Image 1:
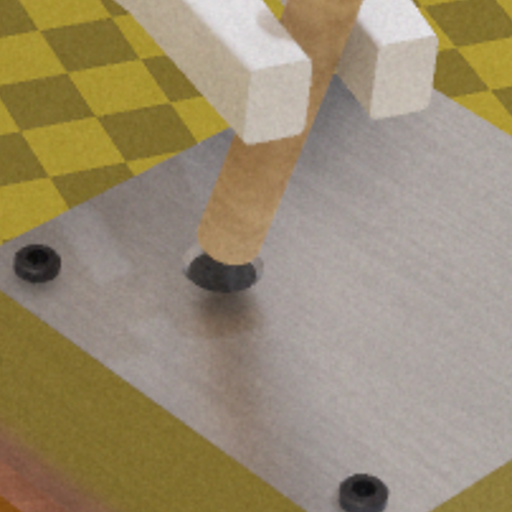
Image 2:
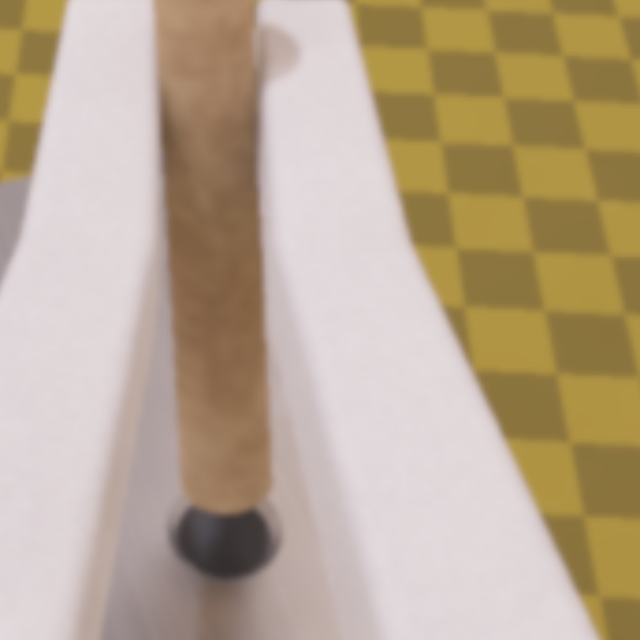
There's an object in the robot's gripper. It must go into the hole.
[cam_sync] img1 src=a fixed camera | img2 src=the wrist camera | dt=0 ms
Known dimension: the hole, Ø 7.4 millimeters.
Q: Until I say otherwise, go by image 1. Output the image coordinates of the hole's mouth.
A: (222, 266)
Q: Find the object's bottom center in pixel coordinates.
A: (228, 241)
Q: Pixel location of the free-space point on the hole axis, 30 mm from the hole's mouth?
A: (240, 35)
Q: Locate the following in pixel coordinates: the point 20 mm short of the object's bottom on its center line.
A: (277, 119)
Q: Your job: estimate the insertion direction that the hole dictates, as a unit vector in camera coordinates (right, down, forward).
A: [-0.06, 0.81, 0.58]
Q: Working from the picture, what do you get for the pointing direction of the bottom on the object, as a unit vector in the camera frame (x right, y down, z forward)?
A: [-0.25, 0.64, 0.72]
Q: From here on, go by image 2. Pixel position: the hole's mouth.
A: (224, 528)
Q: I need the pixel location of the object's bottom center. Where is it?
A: (226, 486)
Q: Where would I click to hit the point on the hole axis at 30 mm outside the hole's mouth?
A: (248, 251)
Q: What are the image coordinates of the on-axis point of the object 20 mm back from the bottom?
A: (215, 254)
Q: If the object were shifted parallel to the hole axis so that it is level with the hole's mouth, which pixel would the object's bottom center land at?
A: (223, 520)
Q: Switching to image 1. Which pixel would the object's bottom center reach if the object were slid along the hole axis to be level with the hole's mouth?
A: (225, 270)
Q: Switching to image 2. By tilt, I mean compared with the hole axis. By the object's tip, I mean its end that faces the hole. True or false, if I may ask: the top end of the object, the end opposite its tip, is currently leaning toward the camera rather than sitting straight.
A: False
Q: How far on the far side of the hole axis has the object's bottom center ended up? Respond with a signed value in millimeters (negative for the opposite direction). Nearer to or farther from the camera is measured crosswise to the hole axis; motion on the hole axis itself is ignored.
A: 0.8
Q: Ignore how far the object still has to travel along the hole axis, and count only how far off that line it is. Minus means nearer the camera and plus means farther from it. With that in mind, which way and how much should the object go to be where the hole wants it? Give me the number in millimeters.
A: -0.8 mm
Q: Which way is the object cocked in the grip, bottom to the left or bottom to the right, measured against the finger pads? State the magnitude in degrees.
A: 4 degrees right
